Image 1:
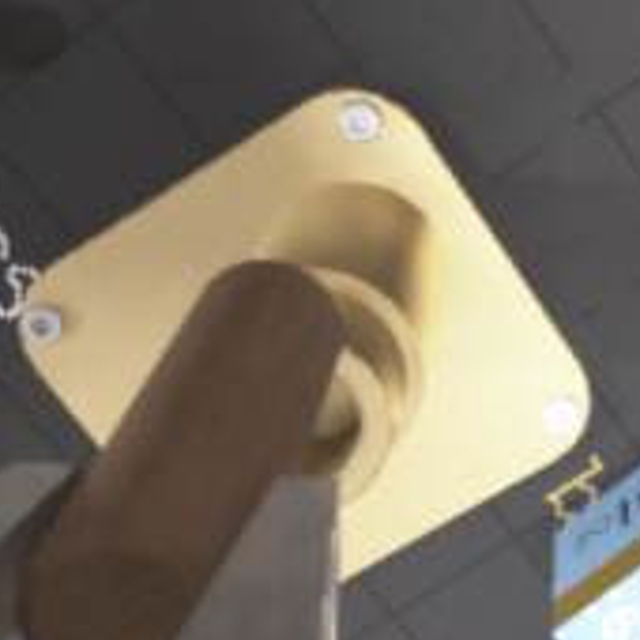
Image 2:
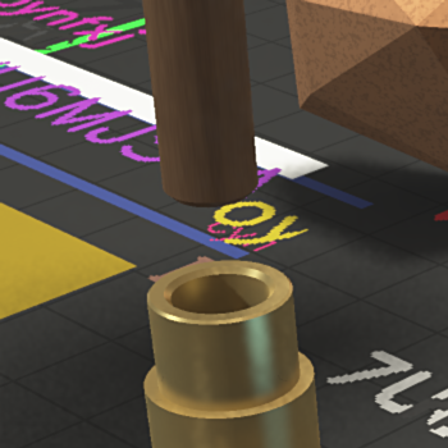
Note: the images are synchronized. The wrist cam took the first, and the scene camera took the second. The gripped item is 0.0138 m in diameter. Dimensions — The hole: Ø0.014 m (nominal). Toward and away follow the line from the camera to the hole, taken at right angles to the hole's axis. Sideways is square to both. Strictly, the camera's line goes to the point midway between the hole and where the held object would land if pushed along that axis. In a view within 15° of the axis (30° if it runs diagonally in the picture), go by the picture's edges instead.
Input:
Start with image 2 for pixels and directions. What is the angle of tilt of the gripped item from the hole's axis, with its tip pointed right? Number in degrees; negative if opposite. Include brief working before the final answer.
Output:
Tip at [211, 191]
20 mm back along its center line: [199, 60]
If it were straight, that would be at [197, 60]
The difference has a component of 2.0 px right
At about 7.22 px/mm, that's 2.0 / 7.22 = 0.3 mm
Its rear end leans asin(0.3 / 20) = 1° that way, so its tip points left
=> -1
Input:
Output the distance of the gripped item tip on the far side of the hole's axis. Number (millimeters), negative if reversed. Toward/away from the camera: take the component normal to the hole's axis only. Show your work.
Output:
Image 2: tip at [211, 191], hole at [219, 289]
Image 1: tip at [270, 326], hole at [290, 426]
Let g be the gap along the axis, d the offset away from image 2's camera, and s the offset to the right in image 2
s ≈ 0.4 mm
In image 2 it looks 14.3 mm out along the axis: 0.9 g + 0.43 d = 14.3
In image 1 it looks -7.8 mm out along the axis: 0.43 g - 0.83 d - 0.36 s = -7.8
Solving: g = 9.2 mm, d = 14.0 mm
=> 14.0
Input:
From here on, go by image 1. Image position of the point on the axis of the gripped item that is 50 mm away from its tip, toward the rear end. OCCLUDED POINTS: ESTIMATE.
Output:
[136, 604]
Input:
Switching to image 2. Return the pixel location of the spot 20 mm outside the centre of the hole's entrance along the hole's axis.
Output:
[205, 158]
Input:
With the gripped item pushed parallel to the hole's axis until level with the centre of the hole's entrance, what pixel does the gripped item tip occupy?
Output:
[217, 248]
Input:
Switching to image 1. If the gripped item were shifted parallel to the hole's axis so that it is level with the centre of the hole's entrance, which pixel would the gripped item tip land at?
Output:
[287, 294]
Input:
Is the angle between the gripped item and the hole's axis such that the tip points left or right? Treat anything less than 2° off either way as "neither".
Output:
neither
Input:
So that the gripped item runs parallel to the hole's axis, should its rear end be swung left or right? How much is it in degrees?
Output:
left, 1°
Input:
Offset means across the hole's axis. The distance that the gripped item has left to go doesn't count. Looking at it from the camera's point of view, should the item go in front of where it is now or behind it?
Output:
behind
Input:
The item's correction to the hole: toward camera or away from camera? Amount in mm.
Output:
Away from camera, 12.9 mm.
